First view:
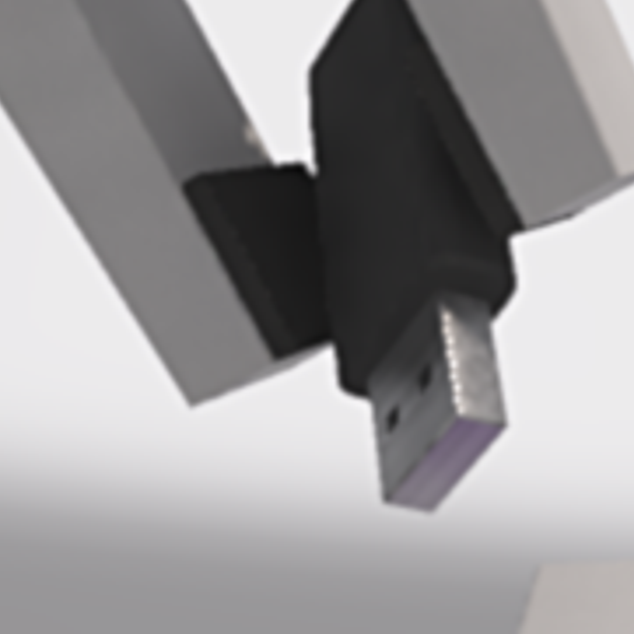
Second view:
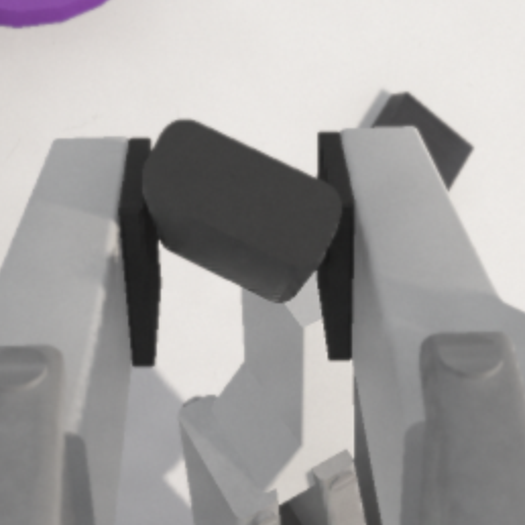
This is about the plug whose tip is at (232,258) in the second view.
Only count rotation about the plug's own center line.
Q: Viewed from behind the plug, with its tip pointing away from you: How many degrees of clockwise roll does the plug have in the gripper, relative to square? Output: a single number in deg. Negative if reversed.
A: +28
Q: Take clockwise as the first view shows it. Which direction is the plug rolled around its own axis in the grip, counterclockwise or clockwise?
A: counterclockwise
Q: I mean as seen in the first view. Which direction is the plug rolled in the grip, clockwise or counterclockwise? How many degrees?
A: 28° counterclockwise
